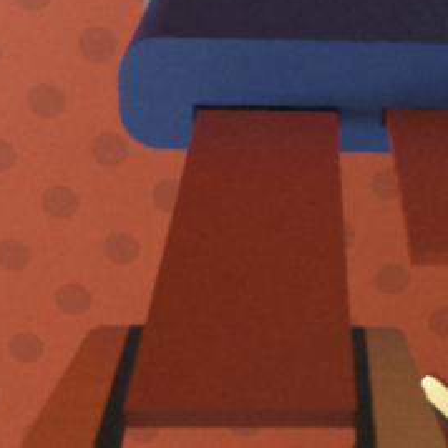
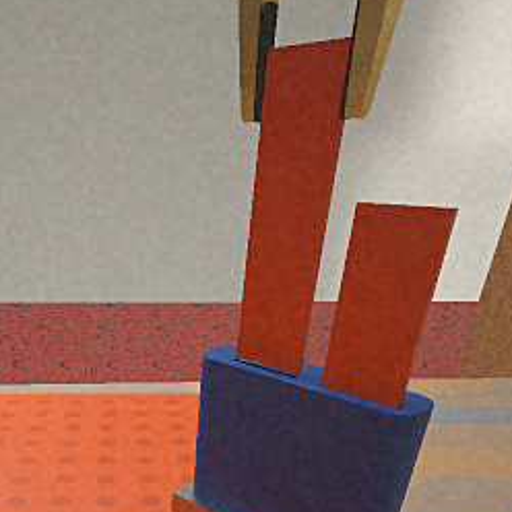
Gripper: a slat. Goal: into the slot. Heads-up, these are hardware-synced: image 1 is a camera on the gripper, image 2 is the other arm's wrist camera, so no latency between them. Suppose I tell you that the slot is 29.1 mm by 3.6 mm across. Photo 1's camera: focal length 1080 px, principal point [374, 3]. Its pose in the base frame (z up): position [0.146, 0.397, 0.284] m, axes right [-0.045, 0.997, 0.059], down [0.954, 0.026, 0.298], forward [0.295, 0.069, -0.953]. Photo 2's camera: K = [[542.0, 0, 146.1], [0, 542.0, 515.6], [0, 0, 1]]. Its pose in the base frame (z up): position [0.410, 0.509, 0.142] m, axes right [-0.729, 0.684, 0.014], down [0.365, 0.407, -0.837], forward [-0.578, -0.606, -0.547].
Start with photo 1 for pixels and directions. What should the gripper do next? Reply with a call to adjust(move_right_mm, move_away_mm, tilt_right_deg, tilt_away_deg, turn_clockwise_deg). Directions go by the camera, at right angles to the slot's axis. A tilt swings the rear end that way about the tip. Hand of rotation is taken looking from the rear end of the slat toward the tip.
adjust(-0.2, 0.3, 0, 0, 0)
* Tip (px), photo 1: [267, 116]
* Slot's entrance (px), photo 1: [267, 115]
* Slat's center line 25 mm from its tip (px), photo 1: [262, 170]
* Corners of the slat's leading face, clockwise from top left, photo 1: [198, 109], [337, 111], [336, 124], [198, 121]
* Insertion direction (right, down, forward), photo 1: [-0.06, -0.30, 0.95]
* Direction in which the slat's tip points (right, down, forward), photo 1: [-0.06, -0.30, 0.95]
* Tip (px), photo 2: [267, 364]
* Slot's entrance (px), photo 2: [266, 367]
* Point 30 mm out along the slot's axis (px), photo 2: [277, 283]
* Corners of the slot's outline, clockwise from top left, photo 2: [233, 359], [239, 357], [301, 376], [295, 378]
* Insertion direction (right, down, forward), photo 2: [-0.01, 0.84, 0.55]
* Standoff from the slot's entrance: 1.1 mm
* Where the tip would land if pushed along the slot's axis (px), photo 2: [266, 367]
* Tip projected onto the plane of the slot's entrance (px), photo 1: [268, 114]
